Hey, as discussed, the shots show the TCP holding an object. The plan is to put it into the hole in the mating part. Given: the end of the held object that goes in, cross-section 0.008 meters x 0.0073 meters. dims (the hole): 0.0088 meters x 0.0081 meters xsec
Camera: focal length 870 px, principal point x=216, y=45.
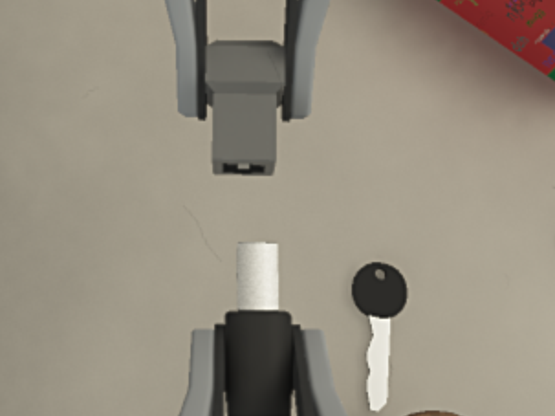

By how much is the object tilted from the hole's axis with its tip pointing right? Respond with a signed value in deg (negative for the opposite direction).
-1
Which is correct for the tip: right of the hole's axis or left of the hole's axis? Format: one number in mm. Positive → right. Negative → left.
2.6
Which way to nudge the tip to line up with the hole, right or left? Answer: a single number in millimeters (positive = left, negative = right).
2.6
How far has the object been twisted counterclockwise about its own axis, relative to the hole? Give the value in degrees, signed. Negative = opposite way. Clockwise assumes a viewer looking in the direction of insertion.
0
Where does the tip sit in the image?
x=256, y=245
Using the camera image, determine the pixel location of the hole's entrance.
x=243, y=168
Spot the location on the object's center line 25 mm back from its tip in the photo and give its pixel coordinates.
x=258, y=390
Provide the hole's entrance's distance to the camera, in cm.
16.8 cm
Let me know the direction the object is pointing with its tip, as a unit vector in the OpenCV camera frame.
[0.01, -0.93, 0.38]
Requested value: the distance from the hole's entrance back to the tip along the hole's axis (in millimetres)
14.3 mm
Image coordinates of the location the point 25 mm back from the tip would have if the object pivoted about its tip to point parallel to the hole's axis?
x=255, y=390
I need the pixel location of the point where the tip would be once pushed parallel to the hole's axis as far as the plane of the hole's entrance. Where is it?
x=257, y=168
